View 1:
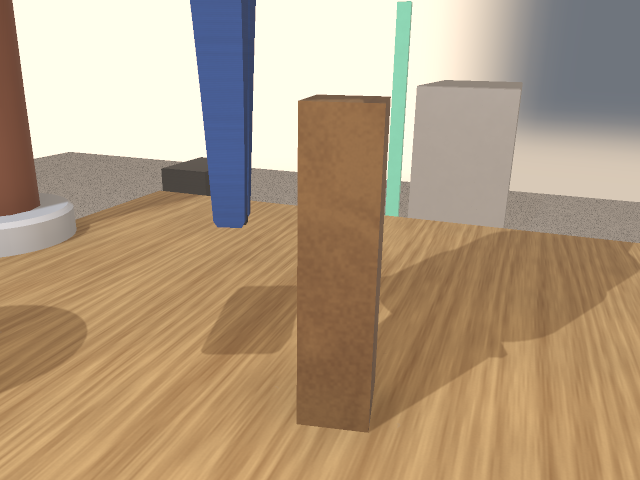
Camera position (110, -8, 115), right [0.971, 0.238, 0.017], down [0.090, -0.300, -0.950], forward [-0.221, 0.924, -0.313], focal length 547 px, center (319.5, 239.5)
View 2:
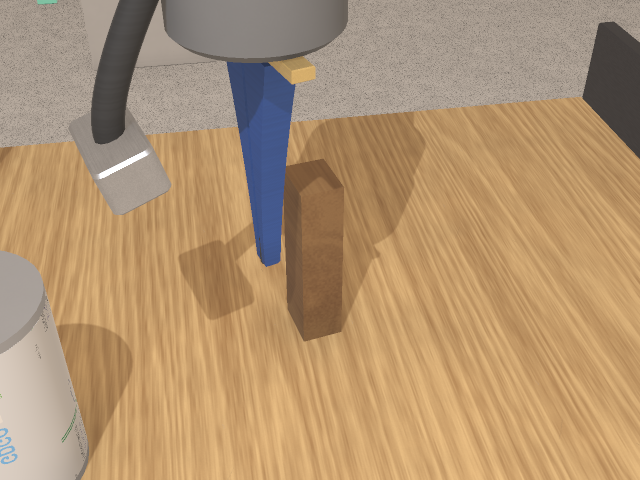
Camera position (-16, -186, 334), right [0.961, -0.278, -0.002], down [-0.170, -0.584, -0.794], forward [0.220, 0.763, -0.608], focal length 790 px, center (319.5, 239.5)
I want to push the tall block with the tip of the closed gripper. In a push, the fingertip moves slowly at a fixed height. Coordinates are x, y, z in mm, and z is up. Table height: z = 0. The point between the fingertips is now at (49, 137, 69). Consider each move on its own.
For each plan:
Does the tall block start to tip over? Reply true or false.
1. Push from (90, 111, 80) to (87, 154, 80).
true
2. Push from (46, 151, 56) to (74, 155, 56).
true
